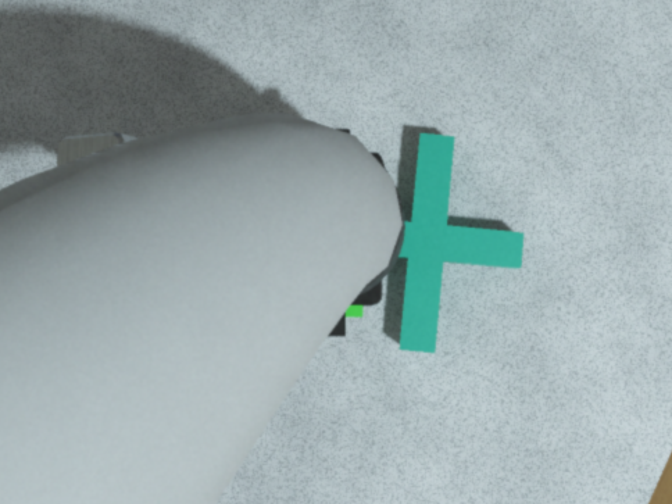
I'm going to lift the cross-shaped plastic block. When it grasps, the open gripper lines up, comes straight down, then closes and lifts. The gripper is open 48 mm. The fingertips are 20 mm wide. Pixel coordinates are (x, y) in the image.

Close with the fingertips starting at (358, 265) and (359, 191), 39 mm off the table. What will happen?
The fingers miss it, and close on air.
